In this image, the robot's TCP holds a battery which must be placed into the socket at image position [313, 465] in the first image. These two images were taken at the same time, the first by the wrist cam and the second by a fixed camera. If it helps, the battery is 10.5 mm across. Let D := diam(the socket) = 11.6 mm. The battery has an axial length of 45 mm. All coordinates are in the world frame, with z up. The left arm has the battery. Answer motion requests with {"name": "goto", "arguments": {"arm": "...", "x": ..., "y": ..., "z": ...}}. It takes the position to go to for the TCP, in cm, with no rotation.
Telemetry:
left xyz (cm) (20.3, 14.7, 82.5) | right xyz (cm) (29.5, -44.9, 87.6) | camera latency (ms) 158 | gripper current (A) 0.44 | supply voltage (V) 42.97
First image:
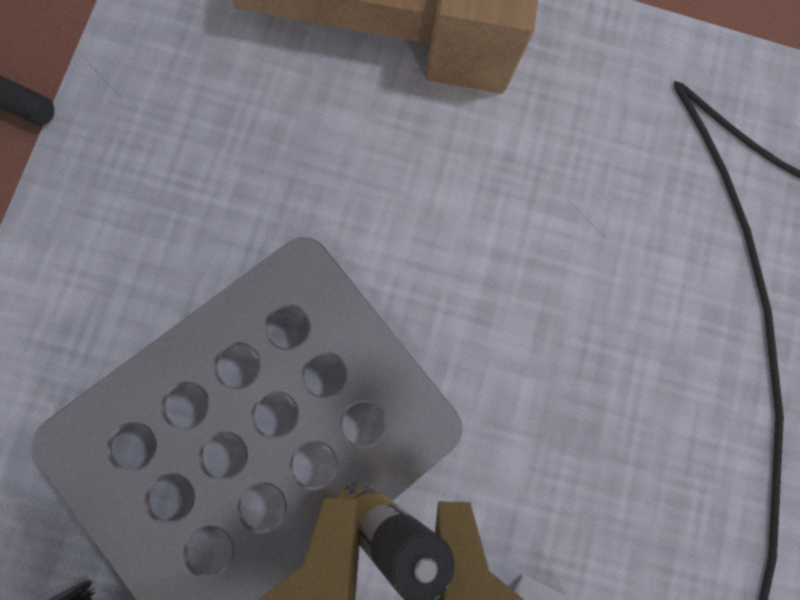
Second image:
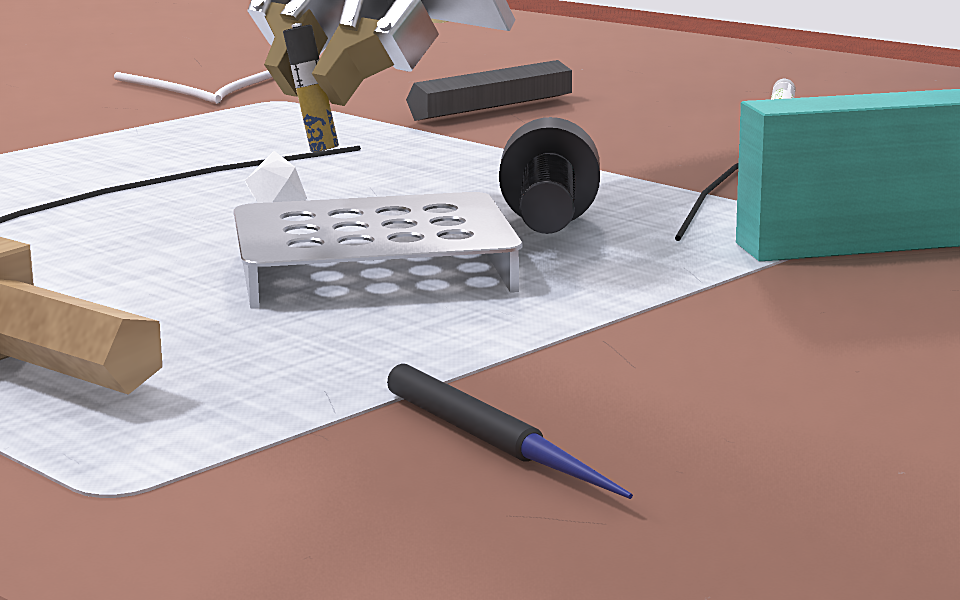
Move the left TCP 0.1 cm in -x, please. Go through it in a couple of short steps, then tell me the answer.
Now at (20.3, 14.7, 82.5)
Move by (-0.1, 0.0, 0.0)
x: 20.3 - 0.1 = 20.2
y: 14.7 + 0.0 = 14.7
z: 82.5 + 0.0 = 82.5
So: {"name": "goto", "arguments": {"arm": "left", "x": 20.2, "y": 14.7, "z": 82.5}}
